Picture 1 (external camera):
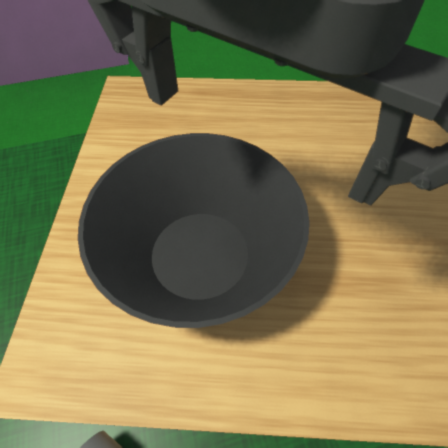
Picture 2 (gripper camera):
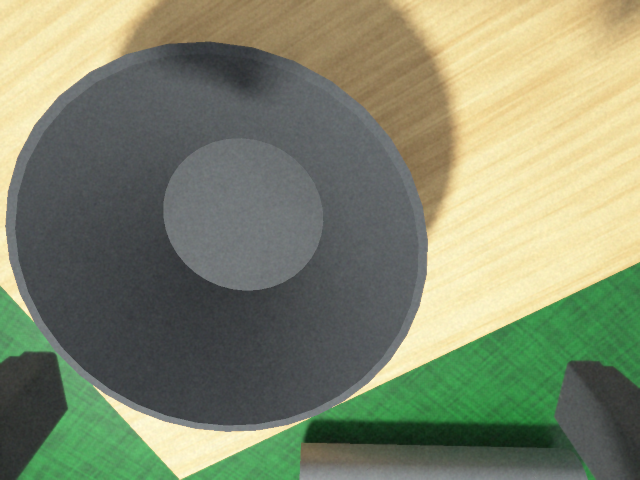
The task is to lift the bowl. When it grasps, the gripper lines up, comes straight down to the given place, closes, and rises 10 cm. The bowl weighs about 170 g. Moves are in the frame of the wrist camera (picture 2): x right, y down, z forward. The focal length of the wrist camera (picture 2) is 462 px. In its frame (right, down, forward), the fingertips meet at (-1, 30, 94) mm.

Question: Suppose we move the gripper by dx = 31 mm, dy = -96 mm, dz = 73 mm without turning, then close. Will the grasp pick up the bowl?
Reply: No
